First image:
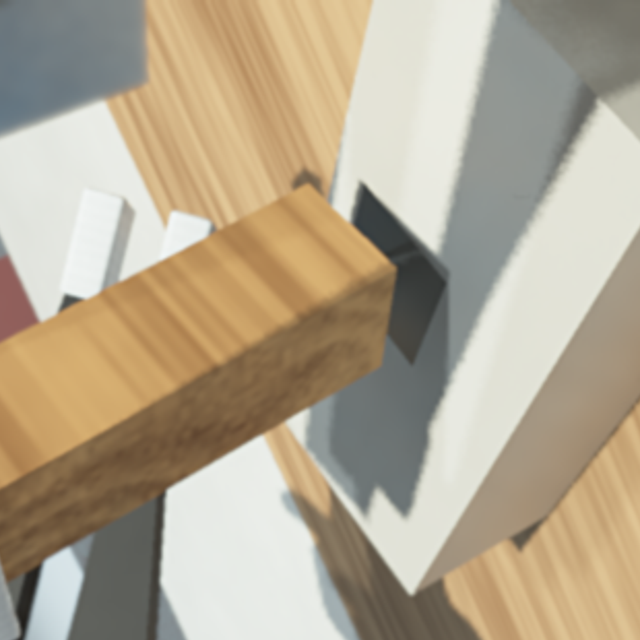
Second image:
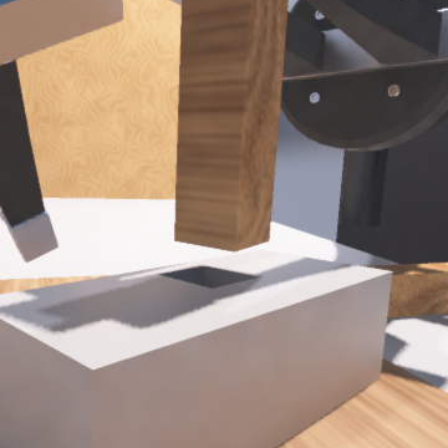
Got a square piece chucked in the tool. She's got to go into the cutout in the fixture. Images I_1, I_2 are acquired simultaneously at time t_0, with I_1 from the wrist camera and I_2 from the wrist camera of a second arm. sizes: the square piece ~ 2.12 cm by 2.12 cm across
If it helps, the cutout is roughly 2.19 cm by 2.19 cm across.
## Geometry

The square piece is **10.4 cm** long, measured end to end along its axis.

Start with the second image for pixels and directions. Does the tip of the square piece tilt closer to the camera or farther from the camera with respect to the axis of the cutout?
Farther

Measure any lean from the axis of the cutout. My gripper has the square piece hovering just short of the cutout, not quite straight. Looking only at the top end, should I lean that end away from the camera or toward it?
Away from the camera.
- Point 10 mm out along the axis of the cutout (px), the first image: (339, 302)
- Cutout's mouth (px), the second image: (208, 275)
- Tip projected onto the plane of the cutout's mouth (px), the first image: (397, 252)

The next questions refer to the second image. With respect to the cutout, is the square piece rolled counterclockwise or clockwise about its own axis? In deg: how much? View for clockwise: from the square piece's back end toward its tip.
8° counterclockwise

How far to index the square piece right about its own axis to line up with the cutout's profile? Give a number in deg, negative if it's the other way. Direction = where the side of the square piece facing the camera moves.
-8
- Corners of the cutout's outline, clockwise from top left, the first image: (364, 182), (447, 282), (412, 366), (339, 274)
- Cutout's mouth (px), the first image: (389, 278)
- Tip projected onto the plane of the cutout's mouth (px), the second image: (220, 273)

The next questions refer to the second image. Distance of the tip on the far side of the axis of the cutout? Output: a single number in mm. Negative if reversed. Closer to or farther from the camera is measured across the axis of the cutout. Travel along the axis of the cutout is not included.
4.7
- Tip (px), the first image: (345, 277)
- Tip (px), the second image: (222, 241)
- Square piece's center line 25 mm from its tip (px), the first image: (213, 350)
